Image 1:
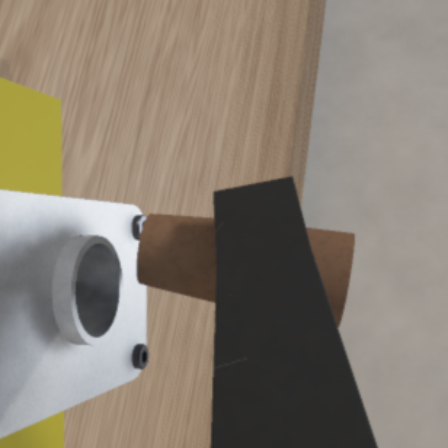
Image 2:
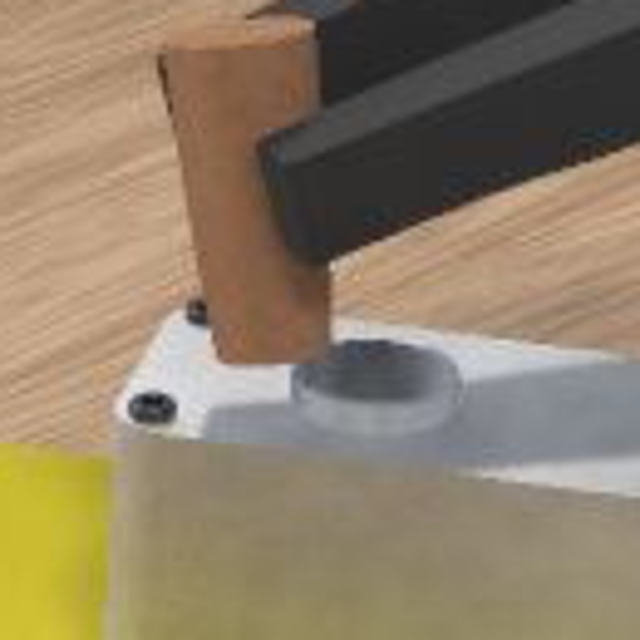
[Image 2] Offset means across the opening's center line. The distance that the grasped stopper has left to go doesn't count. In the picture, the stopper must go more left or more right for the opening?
More right
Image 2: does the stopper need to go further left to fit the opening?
no
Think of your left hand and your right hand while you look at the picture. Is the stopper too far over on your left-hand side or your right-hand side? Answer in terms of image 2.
It's too far over on the left-hand side.
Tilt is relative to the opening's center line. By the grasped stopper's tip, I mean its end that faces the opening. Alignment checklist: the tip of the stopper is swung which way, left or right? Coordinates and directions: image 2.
right
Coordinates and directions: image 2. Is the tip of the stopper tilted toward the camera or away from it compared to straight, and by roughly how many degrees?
Toward the camera, 11°
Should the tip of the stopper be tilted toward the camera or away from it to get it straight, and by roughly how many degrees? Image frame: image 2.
Away from the camera, 11°
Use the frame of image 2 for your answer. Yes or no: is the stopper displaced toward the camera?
Yes
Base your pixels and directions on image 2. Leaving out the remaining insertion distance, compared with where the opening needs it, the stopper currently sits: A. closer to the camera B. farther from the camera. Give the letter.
A
